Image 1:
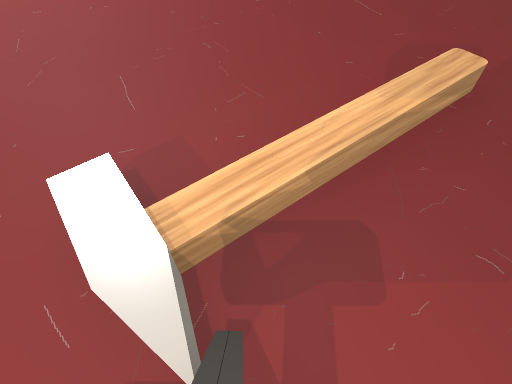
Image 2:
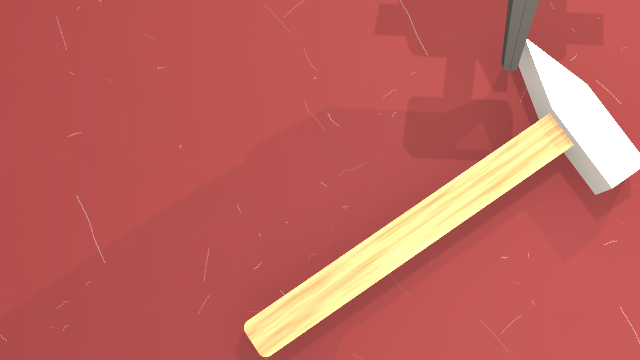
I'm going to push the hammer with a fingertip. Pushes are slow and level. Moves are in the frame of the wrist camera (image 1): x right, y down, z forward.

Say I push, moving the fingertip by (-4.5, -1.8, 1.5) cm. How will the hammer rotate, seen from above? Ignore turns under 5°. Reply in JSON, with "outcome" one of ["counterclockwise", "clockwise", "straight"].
{"outcome": "clockwise"}
